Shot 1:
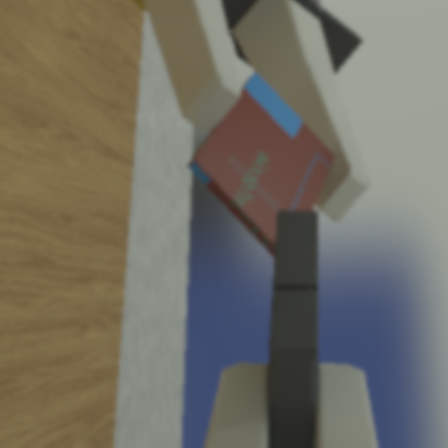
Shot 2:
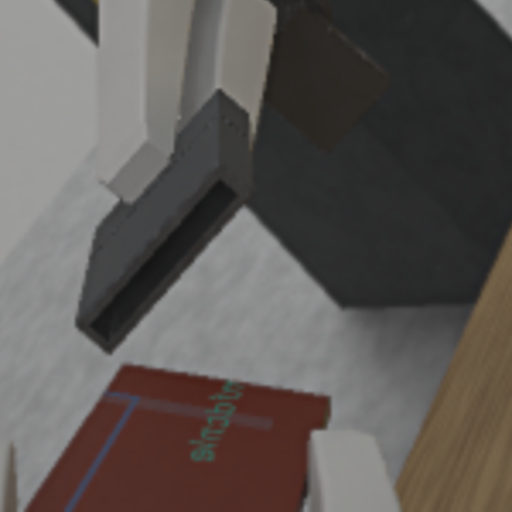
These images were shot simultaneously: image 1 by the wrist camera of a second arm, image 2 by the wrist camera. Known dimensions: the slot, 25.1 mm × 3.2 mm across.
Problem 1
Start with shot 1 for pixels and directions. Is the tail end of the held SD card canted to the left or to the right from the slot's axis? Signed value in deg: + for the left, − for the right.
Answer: -16
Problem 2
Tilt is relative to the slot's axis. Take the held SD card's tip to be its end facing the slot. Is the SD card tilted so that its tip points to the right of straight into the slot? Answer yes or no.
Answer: no
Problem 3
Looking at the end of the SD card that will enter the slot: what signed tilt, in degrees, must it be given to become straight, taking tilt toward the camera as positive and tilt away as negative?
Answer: -4°
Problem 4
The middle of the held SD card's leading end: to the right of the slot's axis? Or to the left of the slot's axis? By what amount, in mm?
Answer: 10 mm left
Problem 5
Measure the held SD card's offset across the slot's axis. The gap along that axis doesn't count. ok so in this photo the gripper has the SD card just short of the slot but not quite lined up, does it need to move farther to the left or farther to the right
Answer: farther to the right
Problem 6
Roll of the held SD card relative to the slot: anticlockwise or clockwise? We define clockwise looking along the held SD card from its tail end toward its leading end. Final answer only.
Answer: clockwise
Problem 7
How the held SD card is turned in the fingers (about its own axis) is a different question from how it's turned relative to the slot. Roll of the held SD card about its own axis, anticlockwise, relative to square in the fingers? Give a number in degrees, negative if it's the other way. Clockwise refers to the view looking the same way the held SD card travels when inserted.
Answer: -1
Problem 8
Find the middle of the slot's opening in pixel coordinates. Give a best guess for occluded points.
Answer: [295, 281]
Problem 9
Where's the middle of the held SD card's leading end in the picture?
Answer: [238, 214]
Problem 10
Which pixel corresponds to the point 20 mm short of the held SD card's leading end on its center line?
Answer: [274, 148]
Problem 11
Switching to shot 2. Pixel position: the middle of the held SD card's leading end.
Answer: [224, 387]
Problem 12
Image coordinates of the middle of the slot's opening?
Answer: [163, 260]
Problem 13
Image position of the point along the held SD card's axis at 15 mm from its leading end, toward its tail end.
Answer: [185, 468]
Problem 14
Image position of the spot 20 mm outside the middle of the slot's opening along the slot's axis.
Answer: [153, 365]
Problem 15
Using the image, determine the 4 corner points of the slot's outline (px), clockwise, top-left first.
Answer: [219, 178], [239, 194], [108, 342], [88, 325]
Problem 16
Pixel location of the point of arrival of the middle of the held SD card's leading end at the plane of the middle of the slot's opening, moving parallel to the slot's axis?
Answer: [224, 314]
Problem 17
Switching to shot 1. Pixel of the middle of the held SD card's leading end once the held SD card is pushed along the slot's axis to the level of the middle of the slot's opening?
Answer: [230, 280]
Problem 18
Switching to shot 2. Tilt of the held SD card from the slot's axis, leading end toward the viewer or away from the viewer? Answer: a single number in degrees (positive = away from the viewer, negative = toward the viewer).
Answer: 6
